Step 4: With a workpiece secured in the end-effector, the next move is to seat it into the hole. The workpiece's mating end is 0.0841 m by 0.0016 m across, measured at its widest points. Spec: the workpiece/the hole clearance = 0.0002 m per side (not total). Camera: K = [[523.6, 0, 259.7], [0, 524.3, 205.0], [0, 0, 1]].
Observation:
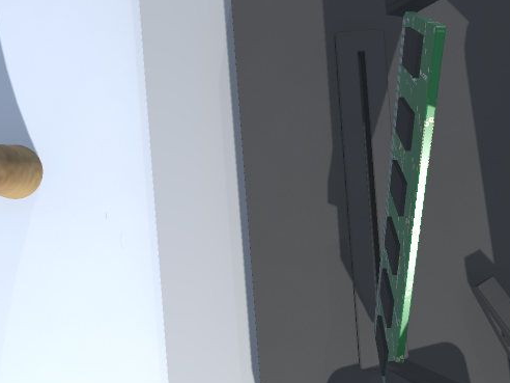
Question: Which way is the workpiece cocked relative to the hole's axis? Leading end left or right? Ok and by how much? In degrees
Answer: Right, 7°
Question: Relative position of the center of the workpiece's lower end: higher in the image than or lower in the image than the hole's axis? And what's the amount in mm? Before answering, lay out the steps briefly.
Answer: Leading end at [390, 190], hole at [372, 199]
Gap along the axis ≈ 18.8 mm
Pushed straight in, it lands at [371, 192]
Its miss has a component of 7.1 px toward the top of the picture
Scale that way ≈ 3.52 px/mm
Offset = 7.1 / 3.52 = 2.0 mm
Answer: Higher, 2.0 mm
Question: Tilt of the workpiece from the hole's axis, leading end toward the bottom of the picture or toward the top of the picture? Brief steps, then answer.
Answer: Leading end at [390, 190]
30 mm back along its center line: [410, 249]
If it were straight, that would be at [433, 186]
The difference has a component of 64.1 px toward the bottom of the picture
At about 5.16 px/mm, that's 64.1 / 5.16 = 12.4 mm
Its rear end leans asin(12.4 / 30) = 24° that way, so its leading end points toward the top of the picture
Answer: Up
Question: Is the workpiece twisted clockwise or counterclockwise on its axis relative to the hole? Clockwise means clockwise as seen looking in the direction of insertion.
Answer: Clockwise
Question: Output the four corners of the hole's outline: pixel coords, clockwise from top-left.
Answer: [358, 57], [365, 56], [386, 341], [379, 342]
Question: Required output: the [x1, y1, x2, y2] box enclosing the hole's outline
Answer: [358, 56, 386, 342]
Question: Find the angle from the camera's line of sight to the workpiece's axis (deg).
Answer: 24°
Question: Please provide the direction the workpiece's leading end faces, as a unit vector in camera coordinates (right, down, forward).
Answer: [0.09, -0.41, 0.91]
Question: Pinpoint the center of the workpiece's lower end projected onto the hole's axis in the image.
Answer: [390, 198]
